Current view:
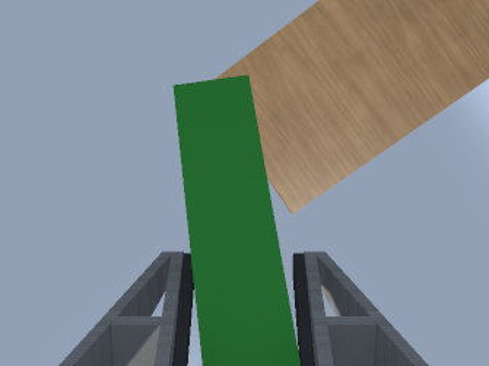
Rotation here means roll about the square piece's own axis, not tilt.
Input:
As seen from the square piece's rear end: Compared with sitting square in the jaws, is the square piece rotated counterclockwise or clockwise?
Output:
Counterclockwise
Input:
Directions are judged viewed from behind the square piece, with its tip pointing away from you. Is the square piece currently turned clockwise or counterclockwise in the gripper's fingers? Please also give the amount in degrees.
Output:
3 degrees counterclockwise
